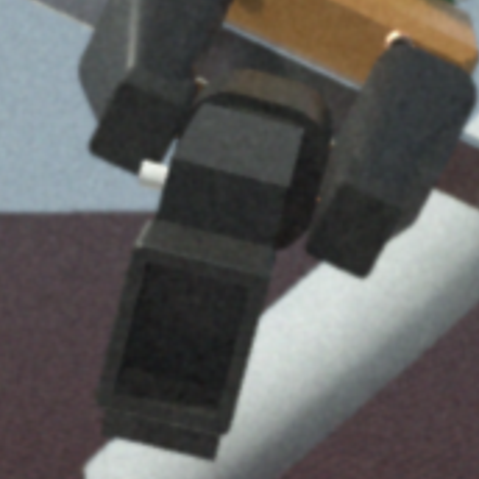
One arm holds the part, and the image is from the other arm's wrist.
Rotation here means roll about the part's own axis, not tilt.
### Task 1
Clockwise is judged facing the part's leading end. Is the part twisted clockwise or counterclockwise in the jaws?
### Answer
counterclockwise
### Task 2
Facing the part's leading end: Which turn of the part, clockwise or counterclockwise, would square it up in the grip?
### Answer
clockwise
